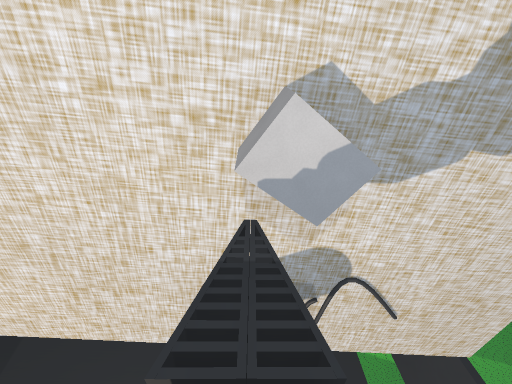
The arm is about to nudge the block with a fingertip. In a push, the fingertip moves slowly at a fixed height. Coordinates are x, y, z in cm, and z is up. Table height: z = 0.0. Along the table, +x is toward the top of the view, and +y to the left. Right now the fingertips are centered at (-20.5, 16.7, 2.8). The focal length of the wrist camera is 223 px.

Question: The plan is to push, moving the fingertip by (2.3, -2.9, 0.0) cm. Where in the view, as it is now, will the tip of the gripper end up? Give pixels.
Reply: (305, 191)

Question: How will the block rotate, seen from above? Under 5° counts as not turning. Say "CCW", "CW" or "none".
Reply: CCW
